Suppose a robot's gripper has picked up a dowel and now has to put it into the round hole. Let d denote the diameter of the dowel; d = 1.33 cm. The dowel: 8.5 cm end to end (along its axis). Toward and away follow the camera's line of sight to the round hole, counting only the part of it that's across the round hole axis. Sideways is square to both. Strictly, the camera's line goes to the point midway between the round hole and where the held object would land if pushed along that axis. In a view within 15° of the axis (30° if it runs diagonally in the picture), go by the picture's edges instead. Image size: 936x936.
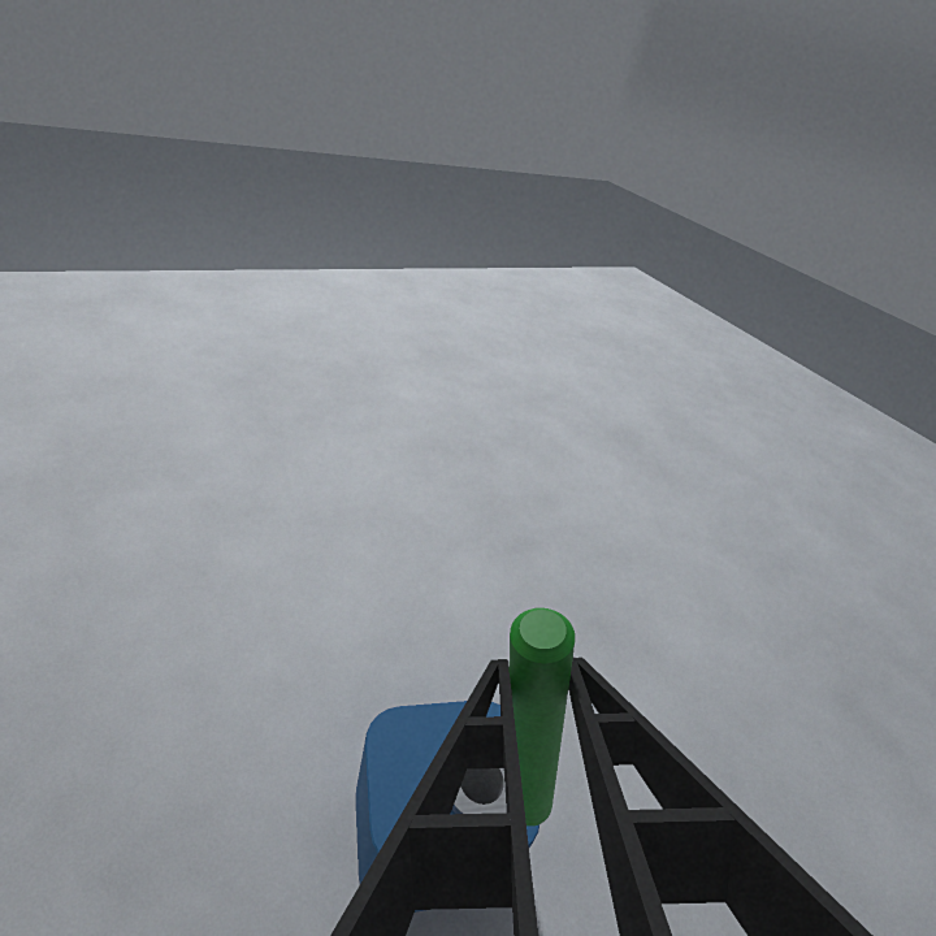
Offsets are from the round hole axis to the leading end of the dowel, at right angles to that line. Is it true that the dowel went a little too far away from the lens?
No

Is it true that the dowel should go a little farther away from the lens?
Yes

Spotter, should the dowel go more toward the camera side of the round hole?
No

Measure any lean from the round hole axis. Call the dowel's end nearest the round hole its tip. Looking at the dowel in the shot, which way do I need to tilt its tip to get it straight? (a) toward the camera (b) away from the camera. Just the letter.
a

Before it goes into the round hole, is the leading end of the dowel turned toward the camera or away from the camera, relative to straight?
away

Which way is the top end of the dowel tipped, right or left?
It's tipped left.

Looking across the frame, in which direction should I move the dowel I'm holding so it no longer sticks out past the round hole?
To the left.

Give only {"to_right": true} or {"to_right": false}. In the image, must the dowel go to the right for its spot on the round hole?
{"to_right": false}

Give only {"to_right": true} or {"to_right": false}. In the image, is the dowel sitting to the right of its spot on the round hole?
{"to_right": true}
